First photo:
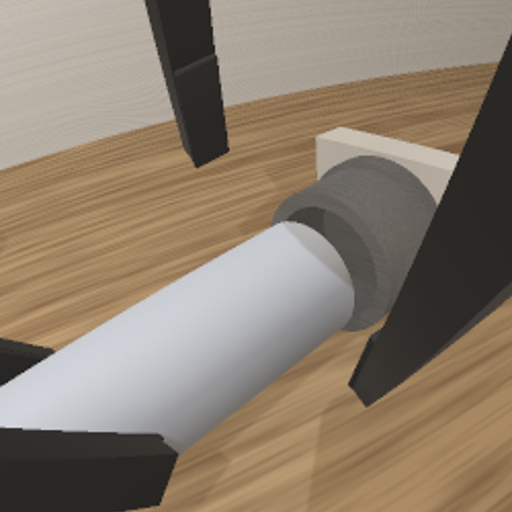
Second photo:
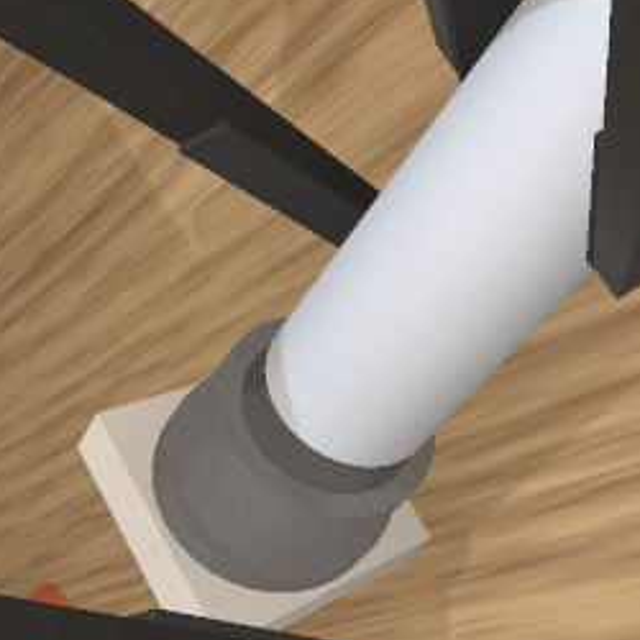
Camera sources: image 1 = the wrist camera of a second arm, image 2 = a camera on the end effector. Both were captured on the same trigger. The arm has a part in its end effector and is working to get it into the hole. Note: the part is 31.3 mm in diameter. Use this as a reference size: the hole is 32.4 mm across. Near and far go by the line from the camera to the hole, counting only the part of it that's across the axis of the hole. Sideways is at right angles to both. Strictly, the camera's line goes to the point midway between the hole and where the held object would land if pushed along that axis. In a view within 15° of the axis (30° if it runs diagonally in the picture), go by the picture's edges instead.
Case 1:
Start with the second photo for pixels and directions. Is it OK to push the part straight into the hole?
Yes. It's lined up and straight, so push it straight in.
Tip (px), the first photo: (305, 278)
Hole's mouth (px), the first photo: (326, 264)
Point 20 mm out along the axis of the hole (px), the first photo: (274, 299)
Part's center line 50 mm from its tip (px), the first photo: (149, 384)
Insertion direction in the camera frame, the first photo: [0.62, -0.47, 0.63]
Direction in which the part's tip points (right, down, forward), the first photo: [0.63, -0.46, 0.63]
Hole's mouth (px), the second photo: (332, 410)
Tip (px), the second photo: (354, 385)
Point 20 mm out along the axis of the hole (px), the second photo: (384, 349)
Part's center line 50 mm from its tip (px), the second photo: (505, 207)
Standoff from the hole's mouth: 9 mm
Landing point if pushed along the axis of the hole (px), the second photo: (332, 410)
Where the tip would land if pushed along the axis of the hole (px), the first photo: (326, 264)
